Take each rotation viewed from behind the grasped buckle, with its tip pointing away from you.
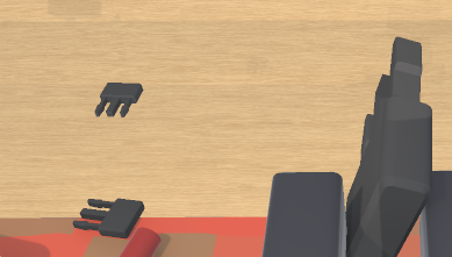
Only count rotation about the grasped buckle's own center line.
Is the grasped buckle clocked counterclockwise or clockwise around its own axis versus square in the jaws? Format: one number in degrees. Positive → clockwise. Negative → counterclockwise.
17

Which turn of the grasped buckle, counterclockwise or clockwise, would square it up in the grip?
Counterclockwise
